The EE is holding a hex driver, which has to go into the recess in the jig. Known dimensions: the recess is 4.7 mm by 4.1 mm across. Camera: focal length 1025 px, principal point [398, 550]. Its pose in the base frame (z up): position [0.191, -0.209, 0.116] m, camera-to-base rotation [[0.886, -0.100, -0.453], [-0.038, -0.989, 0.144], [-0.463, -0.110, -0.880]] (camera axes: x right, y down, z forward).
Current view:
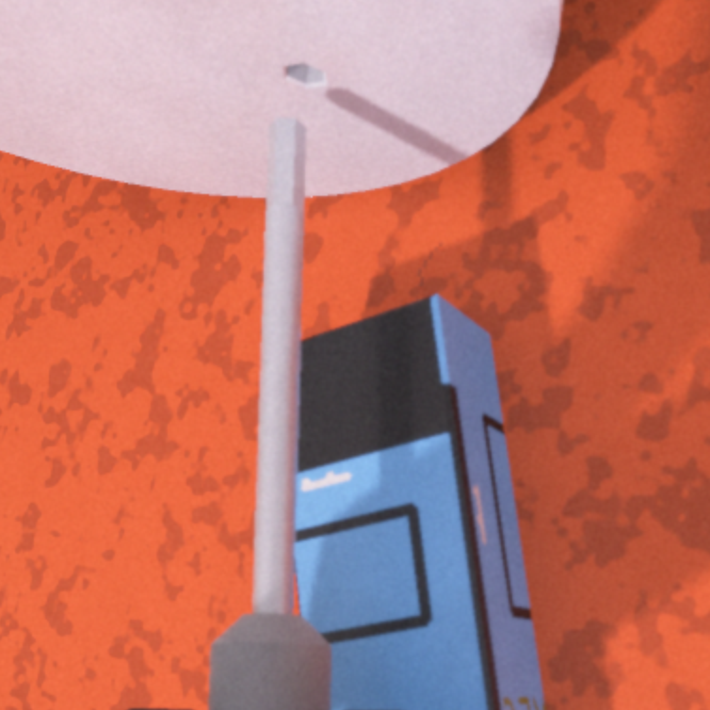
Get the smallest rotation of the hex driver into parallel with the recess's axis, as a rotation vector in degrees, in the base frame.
[2, 0, -8]

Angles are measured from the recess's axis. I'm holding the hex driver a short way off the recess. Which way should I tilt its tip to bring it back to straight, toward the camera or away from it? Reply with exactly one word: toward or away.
toward

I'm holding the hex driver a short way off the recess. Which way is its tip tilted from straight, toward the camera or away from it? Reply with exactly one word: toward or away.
away

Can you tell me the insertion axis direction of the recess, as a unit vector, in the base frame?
[0.18, 0.98, 0.00]

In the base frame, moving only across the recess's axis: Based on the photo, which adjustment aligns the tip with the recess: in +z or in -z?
-z

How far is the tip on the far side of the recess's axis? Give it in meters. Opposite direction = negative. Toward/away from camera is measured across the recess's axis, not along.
-0.0015

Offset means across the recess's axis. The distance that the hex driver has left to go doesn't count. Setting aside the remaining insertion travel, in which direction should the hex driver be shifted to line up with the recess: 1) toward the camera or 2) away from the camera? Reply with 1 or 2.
2

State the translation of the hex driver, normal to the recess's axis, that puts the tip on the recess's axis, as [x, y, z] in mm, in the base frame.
[0.0, 0.0, -1.8]

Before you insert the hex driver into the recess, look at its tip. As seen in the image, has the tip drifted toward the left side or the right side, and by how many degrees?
The left side, 6 degrees

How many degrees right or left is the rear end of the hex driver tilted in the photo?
6° right.

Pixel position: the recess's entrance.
[304, 75]

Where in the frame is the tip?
[287, 125]

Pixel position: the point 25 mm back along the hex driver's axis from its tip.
[280, 350]

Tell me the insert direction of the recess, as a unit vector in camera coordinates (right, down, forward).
[0.13, -0.99, 0.06]

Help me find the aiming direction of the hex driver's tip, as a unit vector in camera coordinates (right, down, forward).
[0.01, -0.99, 0.15]

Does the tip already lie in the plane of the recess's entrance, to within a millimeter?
no

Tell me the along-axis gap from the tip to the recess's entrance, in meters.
0.0064

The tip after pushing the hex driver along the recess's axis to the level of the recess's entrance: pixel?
[295, 67]
